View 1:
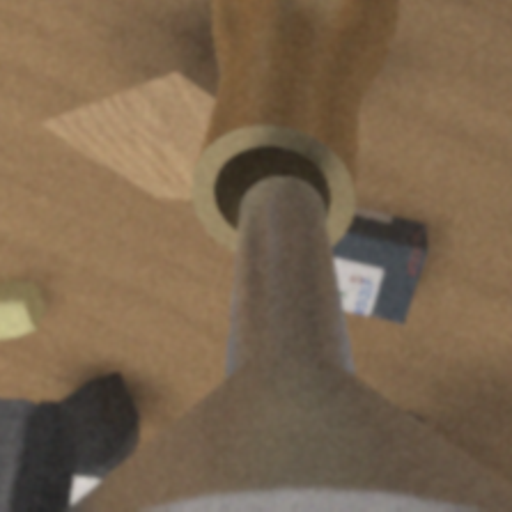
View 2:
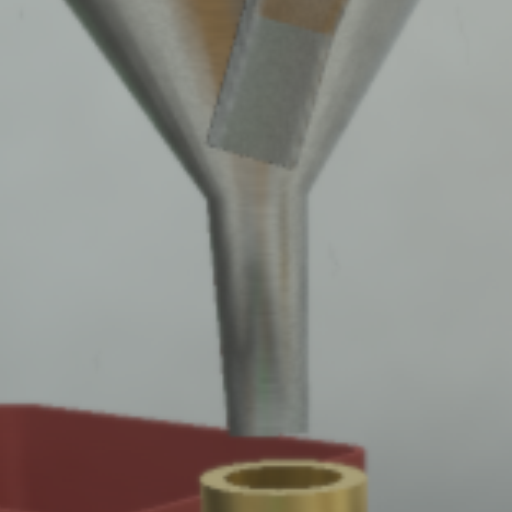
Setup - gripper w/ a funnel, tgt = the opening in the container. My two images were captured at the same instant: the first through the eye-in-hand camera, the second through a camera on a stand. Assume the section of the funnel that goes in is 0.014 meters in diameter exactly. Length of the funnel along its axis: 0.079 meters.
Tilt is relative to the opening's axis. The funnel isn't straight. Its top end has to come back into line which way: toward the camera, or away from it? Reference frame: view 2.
toward

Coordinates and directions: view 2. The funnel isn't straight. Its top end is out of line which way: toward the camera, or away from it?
away

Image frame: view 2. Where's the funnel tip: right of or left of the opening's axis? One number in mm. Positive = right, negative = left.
-1.8

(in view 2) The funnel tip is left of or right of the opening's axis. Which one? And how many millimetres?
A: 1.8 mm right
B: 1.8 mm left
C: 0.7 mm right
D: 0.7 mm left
B

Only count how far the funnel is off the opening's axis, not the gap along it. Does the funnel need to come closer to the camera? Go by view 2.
Yes.

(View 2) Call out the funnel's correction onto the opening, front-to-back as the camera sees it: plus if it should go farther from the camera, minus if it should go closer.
-1.9 mm

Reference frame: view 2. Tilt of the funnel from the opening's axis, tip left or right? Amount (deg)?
1° right

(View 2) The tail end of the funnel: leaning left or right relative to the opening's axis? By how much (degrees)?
1° left
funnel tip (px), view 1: x=282, y=212
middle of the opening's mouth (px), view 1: x=272, y=196
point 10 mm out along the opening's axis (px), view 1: x=264, y=242
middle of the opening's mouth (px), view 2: x=283, y=477
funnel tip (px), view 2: x=268, y=433
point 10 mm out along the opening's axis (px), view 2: x=281, y=405
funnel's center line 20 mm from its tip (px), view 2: x=261, y=287
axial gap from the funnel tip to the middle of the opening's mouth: 5.8 mm
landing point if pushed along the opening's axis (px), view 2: x=269, y=474
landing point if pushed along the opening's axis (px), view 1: x=286, y=186
